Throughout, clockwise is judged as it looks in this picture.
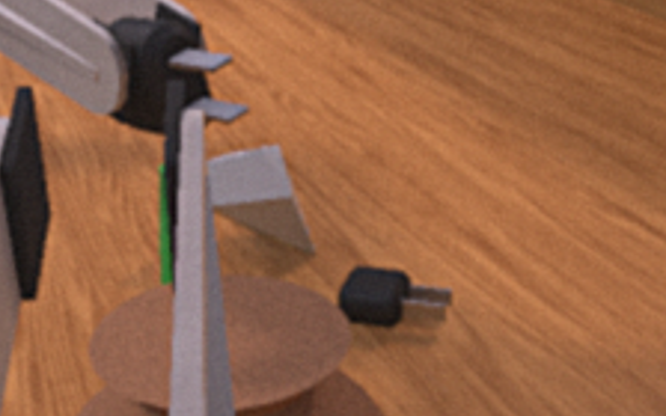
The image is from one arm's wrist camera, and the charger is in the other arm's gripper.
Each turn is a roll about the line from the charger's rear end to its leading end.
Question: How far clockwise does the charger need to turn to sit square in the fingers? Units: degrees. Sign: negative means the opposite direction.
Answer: 12.3
